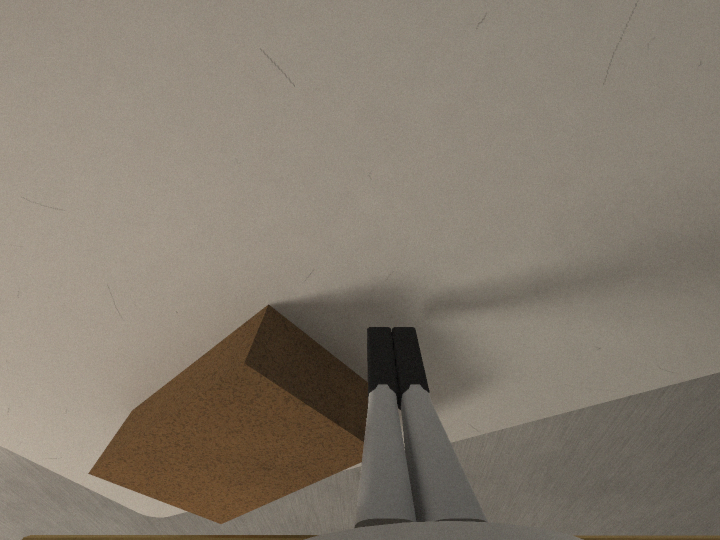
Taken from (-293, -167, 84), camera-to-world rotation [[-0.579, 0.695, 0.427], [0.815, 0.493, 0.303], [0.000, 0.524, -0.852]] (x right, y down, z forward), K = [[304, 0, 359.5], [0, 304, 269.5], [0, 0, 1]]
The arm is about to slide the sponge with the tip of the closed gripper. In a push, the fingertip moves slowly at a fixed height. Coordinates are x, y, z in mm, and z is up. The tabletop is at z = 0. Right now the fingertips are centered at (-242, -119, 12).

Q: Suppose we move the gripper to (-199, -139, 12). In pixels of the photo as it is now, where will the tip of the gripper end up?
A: (271, 383)

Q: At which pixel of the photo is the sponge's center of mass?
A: (241, 429)

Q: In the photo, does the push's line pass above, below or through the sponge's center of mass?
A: Above it

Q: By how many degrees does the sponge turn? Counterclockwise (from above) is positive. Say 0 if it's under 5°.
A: 9
